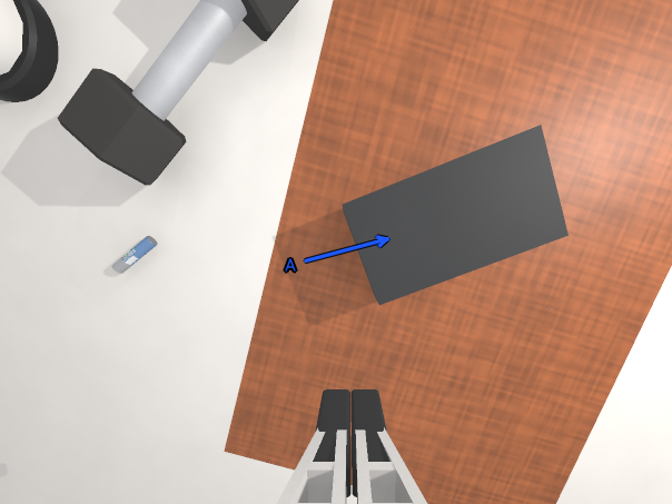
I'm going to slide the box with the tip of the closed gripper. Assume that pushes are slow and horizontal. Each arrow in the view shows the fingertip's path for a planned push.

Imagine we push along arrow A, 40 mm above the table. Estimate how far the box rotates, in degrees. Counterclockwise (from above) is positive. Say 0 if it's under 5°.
0
